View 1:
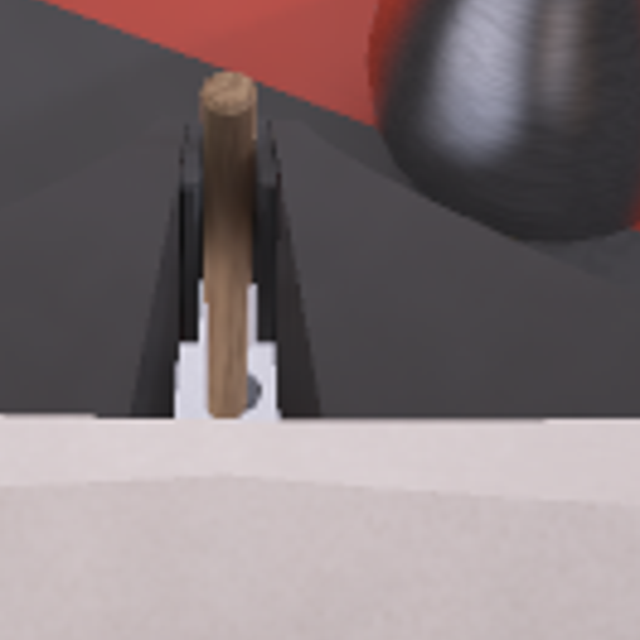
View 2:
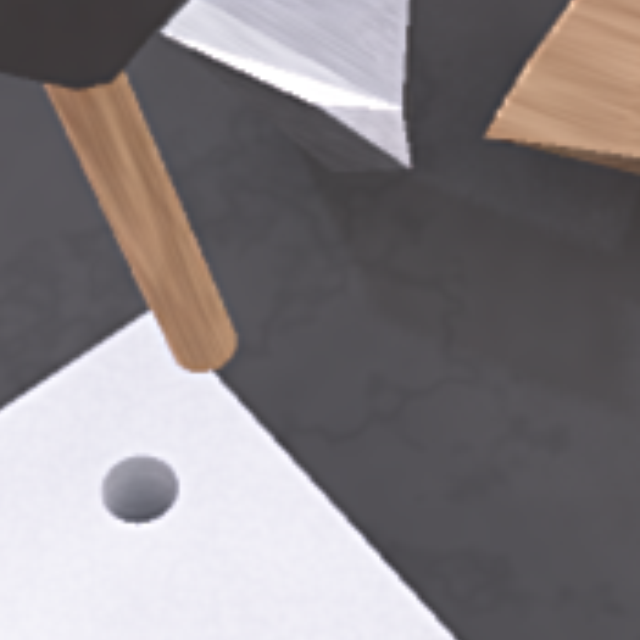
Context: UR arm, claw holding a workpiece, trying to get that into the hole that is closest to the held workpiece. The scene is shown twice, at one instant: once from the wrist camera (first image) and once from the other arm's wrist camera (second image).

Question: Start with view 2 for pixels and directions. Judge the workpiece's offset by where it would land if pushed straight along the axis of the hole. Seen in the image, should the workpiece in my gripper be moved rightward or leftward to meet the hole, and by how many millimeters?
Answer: Leftward, 7.8 mm

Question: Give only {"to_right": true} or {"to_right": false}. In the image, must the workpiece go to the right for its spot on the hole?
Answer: {"to_right": false}

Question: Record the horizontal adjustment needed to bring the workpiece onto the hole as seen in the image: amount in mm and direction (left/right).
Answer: 7.8 mm left

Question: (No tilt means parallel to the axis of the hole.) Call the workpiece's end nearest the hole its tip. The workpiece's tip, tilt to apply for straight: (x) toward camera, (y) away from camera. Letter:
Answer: y

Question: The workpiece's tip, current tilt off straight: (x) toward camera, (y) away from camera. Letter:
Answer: x

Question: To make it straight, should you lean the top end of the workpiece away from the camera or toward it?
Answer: toward

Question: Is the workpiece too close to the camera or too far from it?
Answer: Too far

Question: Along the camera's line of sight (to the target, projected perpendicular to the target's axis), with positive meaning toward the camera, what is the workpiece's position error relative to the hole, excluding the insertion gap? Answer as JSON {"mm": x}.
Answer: {"mm": -1.8}

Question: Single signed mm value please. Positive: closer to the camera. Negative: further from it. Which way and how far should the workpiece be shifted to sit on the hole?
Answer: 1.8

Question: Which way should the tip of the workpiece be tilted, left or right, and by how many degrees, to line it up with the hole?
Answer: Left, 7 degrees

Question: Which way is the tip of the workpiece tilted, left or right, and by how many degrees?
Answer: Right, 7 degrees
